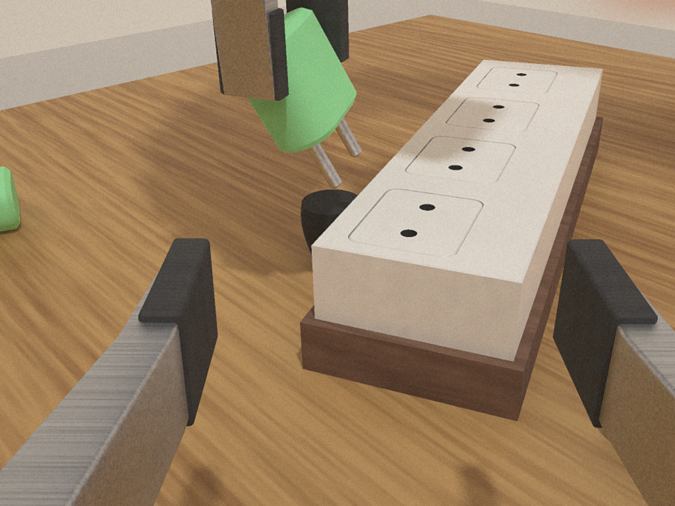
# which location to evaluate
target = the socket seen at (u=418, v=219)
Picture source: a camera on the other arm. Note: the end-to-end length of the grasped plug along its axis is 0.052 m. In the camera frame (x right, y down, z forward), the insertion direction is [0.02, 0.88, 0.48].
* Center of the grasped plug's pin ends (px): (347, 169)
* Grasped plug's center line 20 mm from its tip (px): (318, 119)
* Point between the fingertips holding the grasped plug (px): (289, 75)
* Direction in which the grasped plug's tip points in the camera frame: [0.48, 0.76, 0.45]
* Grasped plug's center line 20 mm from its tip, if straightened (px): (346, 112)
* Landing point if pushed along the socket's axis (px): (347, 182)
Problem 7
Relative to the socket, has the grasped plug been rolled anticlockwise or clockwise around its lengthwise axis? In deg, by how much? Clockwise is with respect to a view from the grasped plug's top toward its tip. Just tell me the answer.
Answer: Clockwise, 2°
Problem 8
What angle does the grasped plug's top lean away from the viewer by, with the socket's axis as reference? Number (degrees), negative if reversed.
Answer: -3
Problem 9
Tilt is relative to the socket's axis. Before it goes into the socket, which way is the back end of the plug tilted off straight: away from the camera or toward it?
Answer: The back end is tilted 3° toward the camera.
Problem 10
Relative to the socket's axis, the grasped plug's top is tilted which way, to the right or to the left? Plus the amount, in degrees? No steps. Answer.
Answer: Left, 27°
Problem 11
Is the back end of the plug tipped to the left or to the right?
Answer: left
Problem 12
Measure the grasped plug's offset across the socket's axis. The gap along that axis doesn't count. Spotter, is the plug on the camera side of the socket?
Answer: No
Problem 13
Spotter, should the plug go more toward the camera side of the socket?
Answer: Yes
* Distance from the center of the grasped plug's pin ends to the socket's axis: 36.8 mm
